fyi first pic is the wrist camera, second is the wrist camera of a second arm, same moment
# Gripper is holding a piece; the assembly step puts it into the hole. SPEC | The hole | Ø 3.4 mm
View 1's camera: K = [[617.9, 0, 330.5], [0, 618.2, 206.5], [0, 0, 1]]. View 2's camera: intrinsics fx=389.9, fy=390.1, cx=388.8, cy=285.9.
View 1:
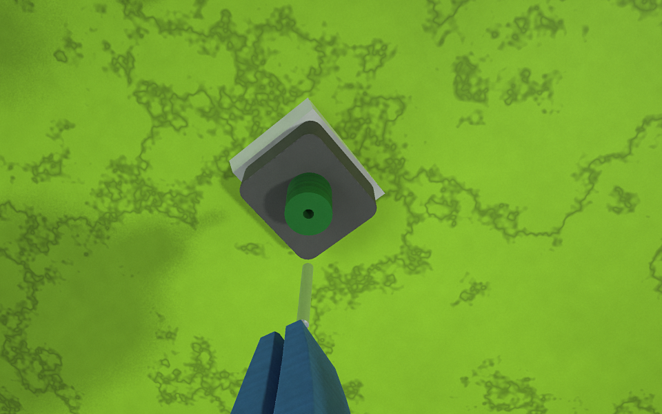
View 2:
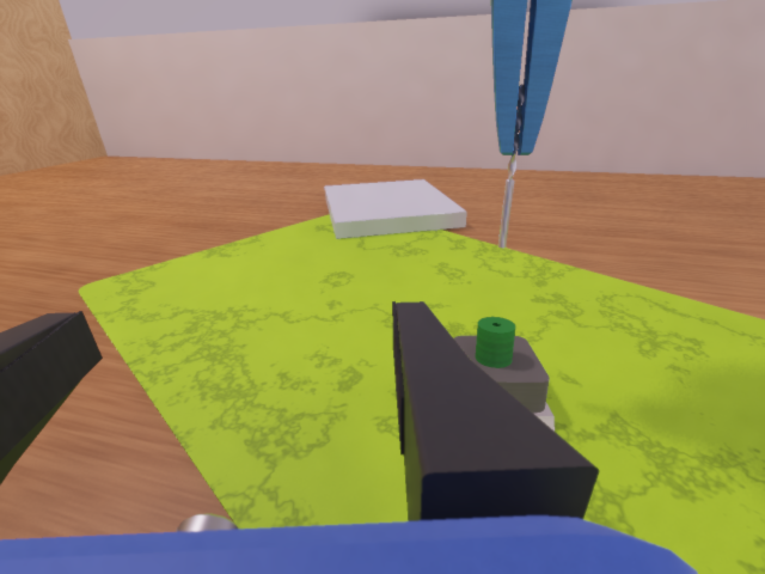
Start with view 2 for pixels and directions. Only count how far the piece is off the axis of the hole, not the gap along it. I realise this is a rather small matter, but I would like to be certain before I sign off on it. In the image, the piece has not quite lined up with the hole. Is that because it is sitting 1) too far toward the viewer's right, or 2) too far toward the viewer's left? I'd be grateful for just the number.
2
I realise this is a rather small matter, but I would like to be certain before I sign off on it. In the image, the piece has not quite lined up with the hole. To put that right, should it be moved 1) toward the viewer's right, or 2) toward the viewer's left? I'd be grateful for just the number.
1
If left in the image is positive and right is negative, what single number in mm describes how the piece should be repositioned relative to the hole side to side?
-0.7 mm
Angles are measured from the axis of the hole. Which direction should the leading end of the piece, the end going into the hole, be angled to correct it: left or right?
right
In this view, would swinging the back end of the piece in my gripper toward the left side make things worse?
No
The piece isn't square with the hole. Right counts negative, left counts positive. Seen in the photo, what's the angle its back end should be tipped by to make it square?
2°
